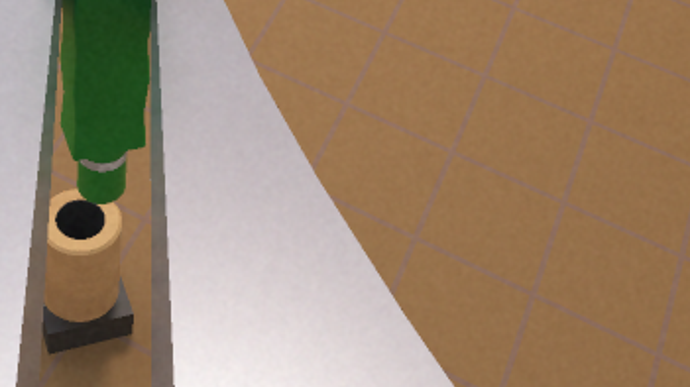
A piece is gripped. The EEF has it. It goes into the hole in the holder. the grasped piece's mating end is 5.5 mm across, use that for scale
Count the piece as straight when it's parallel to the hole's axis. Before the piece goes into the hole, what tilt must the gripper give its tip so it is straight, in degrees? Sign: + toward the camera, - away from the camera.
-2°

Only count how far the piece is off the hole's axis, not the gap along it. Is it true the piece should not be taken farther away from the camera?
No

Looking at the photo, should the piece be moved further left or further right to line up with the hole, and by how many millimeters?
Further left, 2 mm

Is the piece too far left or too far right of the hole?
right
